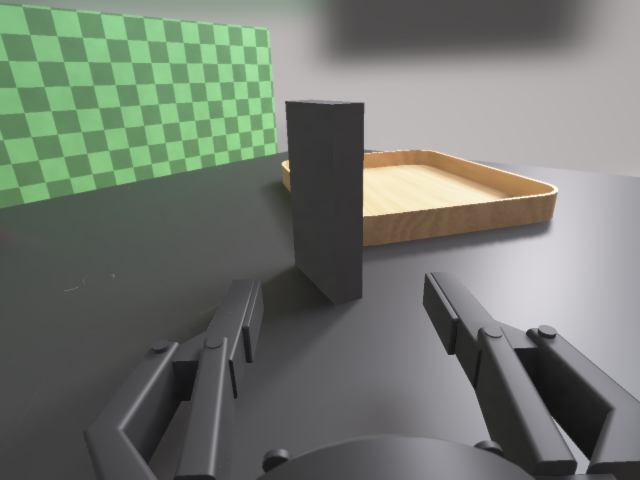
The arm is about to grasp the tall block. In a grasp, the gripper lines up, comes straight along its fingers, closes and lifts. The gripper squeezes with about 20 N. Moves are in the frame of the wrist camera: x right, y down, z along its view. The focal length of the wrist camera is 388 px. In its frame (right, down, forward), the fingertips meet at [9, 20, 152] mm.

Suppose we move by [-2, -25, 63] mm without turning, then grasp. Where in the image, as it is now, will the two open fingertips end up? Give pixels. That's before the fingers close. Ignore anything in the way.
[275, 233] and [388, 228]

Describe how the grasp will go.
It's held firmly, and lifts cleanly.
